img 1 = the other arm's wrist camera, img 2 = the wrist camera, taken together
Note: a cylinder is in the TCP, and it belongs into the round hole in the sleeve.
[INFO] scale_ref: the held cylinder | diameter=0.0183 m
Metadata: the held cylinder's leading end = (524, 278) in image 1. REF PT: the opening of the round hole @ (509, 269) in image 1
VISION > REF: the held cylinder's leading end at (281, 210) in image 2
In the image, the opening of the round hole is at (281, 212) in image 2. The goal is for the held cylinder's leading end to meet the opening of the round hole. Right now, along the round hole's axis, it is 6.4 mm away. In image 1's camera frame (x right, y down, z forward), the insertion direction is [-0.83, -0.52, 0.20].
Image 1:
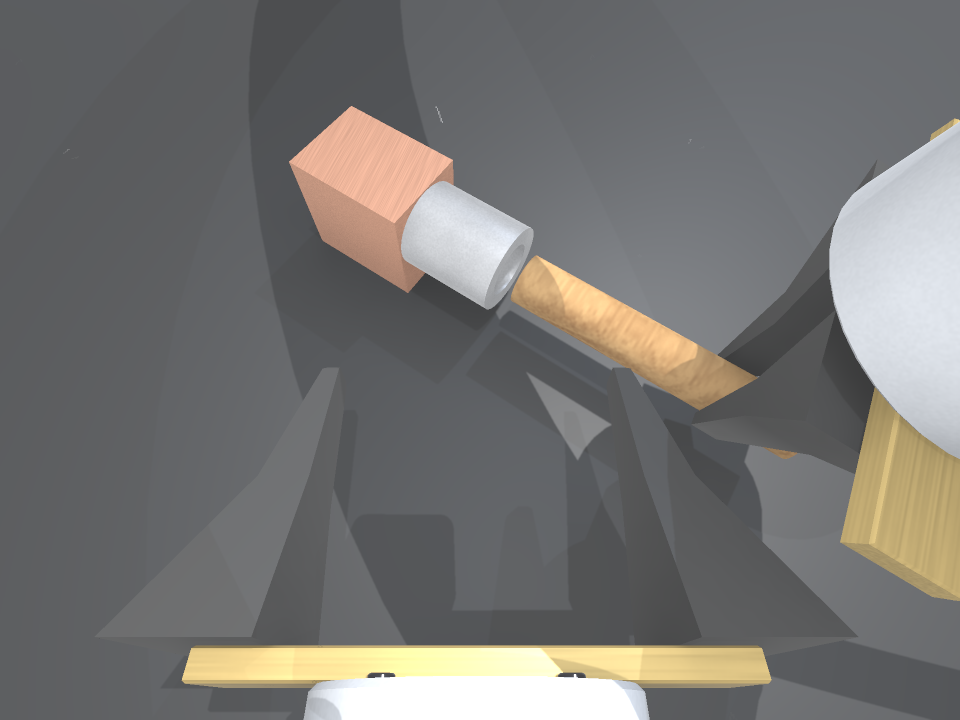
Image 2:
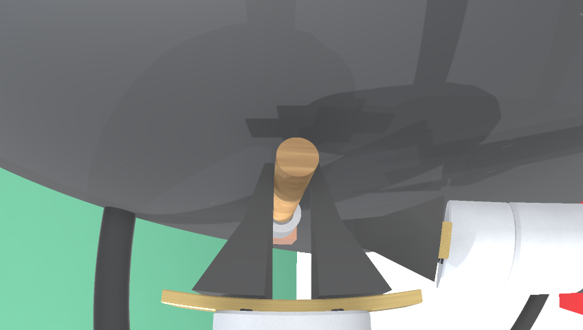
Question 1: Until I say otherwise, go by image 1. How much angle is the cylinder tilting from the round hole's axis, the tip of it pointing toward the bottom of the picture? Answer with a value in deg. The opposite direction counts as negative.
0.2

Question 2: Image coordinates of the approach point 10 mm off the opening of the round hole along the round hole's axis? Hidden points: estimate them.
(533, 283)

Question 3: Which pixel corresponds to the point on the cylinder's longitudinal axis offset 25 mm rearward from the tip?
(585, 313)

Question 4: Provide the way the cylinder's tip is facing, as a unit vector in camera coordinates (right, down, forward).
[-0.83, -0.52, 0.20]

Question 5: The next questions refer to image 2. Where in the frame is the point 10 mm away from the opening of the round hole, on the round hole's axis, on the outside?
(282, 209)

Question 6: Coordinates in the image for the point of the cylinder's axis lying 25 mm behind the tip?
(284, 202)

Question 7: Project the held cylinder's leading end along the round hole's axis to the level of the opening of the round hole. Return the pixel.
(281, 212)

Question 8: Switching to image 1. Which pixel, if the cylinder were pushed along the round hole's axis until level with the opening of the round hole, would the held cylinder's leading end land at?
(509, 270)
